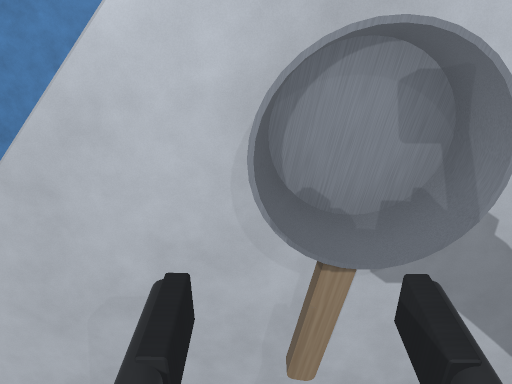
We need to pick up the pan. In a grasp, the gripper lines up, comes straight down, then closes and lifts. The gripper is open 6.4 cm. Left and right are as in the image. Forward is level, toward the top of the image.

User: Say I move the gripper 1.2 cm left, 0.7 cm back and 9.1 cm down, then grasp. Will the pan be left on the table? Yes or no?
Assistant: Yes

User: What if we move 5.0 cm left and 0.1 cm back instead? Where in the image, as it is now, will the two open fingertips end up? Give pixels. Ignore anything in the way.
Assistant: [35, 298] and [236, 299]

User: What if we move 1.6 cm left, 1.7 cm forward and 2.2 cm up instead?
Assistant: [107, 304] and [373, 306]

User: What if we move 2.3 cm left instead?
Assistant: [118, 296] and [322, 297]

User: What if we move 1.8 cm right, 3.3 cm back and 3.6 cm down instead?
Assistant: [254, 296] and [401, 297]

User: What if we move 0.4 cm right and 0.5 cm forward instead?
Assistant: [203, 283] and [413, 284]

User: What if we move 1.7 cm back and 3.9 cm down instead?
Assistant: [211, 264] and [361, 264]

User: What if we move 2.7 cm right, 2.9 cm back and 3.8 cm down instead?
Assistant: [273, 287] and [420, 288]

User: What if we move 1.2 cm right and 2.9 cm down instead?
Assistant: [235, 244] and [404, 245]
